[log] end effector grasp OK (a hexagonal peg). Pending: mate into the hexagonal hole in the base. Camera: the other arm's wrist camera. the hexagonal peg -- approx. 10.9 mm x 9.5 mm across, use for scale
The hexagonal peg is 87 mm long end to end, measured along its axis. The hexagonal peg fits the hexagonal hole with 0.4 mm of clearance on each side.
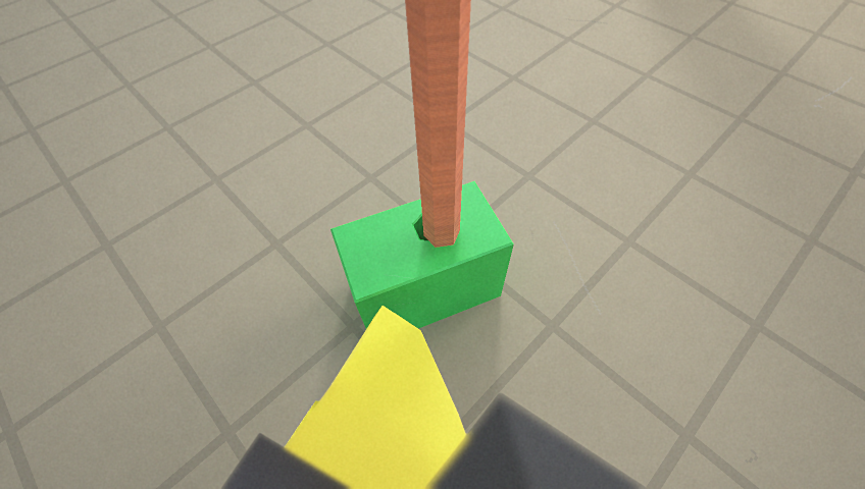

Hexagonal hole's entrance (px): (432, 226)
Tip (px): (441, 233)
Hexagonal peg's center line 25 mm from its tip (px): (441, 176)
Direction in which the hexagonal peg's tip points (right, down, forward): [0.03, 0.54, 0.84]
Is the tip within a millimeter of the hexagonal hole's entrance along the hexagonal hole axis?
Yes
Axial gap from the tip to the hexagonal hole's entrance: 0.1 mm
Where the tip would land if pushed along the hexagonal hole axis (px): (441, 233)
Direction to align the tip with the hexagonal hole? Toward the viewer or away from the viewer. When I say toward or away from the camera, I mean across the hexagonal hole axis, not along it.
Away
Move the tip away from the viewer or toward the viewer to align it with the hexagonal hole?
Away
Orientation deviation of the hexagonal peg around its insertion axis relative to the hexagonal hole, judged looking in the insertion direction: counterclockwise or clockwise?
counterclockwise
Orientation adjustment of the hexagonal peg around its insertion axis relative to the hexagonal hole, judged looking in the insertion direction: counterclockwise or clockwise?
clockwise
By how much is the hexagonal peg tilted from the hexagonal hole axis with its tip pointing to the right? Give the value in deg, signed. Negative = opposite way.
0
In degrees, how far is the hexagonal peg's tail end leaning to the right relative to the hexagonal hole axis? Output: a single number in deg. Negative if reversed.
0
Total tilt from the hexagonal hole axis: 0 degrees
